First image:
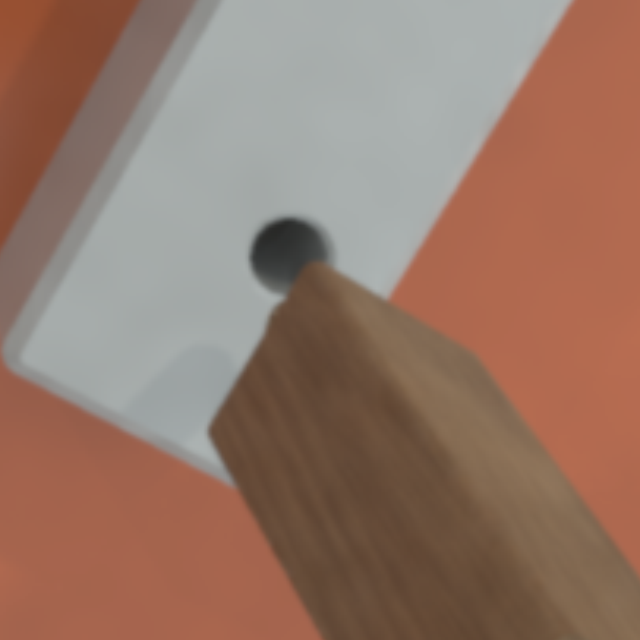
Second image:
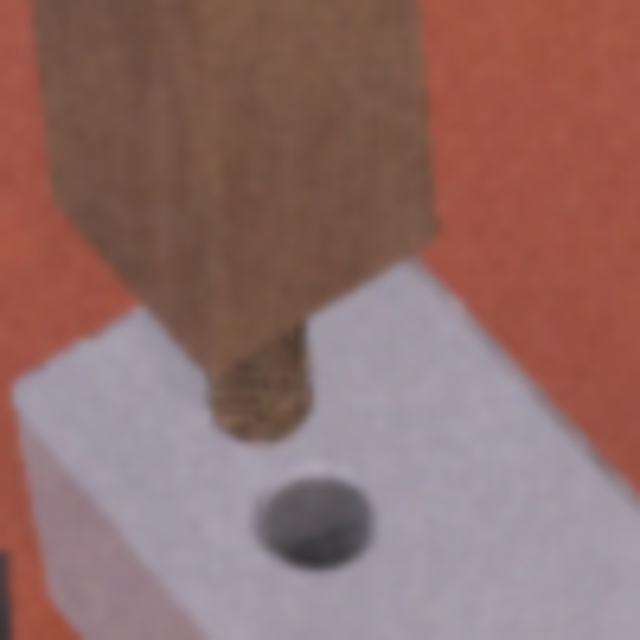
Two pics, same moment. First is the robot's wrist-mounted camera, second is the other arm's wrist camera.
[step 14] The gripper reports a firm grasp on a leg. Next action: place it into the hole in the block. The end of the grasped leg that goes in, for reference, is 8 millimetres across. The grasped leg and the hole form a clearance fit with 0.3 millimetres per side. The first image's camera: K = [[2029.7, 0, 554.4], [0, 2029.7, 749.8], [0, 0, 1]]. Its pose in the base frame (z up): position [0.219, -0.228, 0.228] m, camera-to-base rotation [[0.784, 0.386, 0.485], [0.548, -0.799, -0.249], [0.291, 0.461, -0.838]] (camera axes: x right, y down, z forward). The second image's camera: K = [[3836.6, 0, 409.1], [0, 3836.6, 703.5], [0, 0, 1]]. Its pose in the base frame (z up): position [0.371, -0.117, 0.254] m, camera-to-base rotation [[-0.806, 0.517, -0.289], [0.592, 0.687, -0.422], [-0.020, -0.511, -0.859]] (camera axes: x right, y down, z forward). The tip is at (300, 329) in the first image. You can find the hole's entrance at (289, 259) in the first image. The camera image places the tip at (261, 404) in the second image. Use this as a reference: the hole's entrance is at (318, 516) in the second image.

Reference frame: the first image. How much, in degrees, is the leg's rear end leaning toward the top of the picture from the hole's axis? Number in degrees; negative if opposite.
0
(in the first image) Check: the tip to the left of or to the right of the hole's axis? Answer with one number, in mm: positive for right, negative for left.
-1.2
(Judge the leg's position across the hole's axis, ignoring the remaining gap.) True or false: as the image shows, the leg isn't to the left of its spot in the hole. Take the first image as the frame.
False
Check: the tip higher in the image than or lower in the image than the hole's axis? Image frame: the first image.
Lower
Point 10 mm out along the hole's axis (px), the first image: (307, 283)
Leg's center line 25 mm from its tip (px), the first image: (349, 404)
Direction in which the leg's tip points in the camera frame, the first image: [-0.29, -0.46, 0.84]
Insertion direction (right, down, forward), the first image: [-0.29, -0.46, 0.84]
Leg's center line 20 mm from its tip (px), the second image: (246, 240)
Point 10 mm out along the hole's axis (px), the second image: (312, 442)
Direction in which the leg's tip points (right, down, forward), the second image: [0.02, 0.51, 0.86]
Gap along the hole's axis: 11.4 mm
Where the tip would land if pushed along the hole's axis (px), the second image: (268, 489)
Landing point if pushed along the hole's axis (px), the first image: (281, 300)
